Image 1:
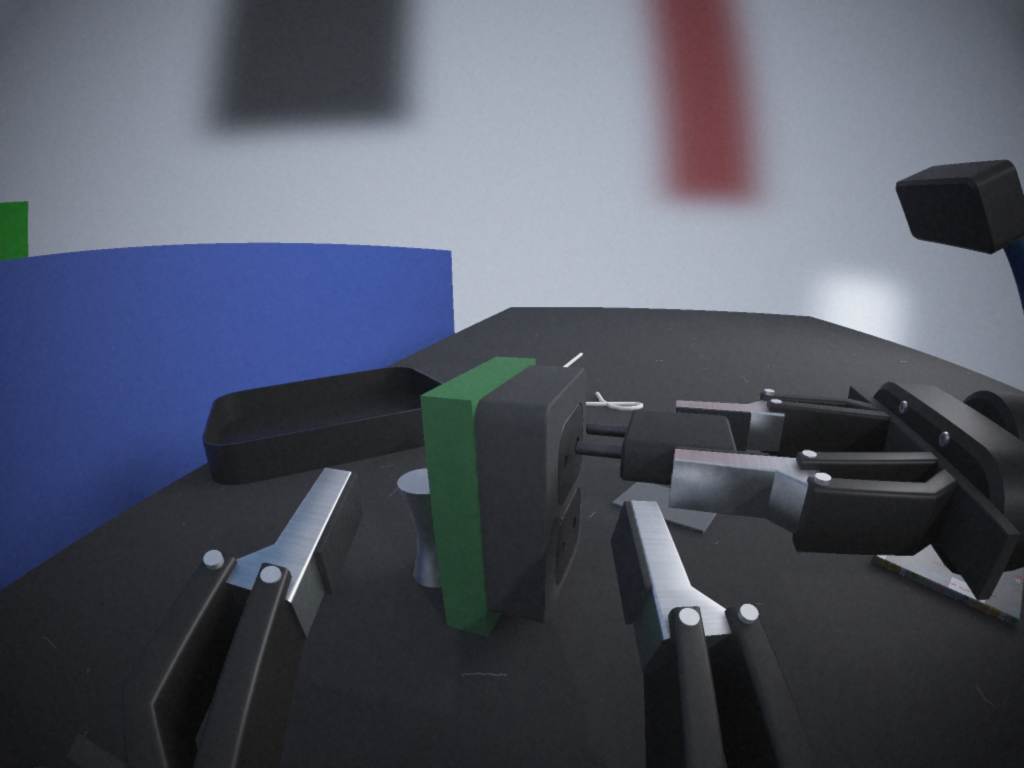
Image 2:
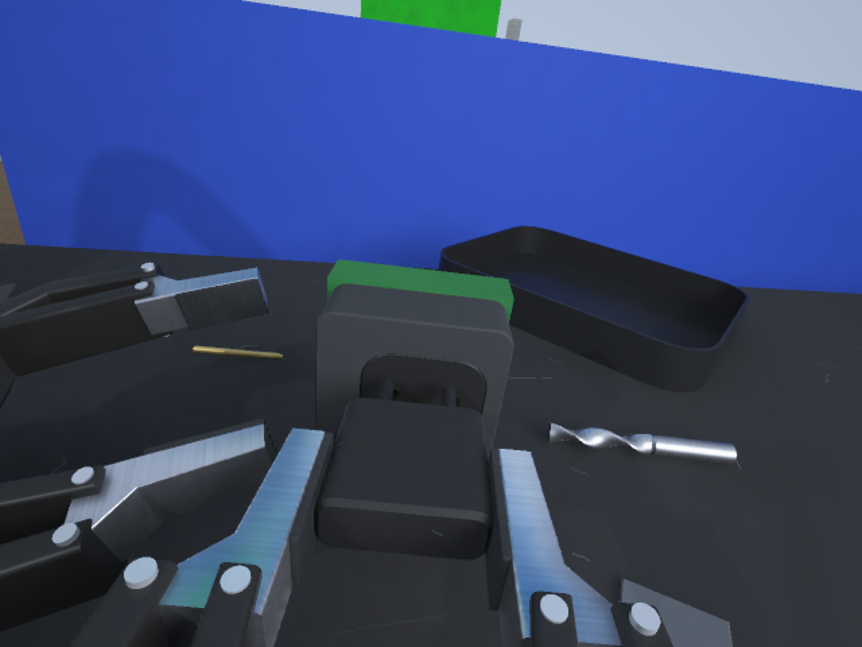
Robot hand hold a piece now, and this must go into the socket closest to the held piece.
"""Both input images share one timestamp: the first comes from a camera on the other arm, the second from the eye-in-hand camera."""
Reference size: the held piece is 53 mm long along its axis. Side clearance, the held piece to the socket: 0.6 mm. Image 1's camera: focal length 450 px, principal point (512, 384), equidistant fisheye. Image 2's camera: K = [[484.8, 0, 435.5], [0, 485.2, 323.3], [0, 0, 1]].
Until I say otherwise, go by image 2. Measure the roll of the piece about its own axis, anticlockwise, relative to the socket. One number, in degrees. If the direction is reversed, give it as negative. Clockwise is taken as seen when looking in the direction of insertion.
+1

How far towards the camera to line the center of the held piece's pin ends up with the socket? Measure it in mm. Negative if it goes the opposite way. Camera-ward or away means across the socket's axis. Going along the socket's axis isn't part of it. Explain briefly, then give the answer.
Image 2: tip at (417, 387), socket at (421, 399)
Image 1: tip at (581, 437), socket at (571, 452)
Let g be the gap along the axis, d the offset away from image 2's camera, and s the offset to the right in image 2
s ≈ -1.6 mm
In image 2 it looks -3.5 mm out along the axis: 0.59 g + 0.81 d + 0.01 s = -3.5
In image 1 it looks 2.9 mm out along the axis: 0.98 g + 0.09 d + 0.18 s = 2.9
Solving: g = 3.9 mm, d = -7.1 mm
Final answer: -7.1

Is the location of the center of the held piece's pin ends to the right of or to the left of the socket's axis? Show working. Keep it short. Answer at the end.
Tip at (417, 387), socket at (421, 399)
Gap along the axis ≈ 3.9 mm
Pushed straight in, it lands at (418, 380)
Its miss has a component of 5.0 px to the left
Scale that way ≈ 3.15 px/mm
Offset = 5.0 / 3.15 = 1.6 mm
Final answer: Left
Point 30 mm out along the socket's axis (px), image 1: (652, 460)
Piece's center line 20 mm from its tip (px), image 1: (636, 442)
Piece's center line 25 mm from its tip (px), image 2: (412, 442)
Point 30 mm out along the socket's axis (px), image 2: (416, 466)
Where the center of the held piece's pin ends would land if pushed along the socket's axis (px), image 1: (571, 436)

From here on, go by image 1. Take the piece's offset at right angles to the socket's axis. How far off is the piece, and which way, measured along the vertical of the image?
5.9 mm toward the top

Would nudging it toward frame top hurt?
Yes
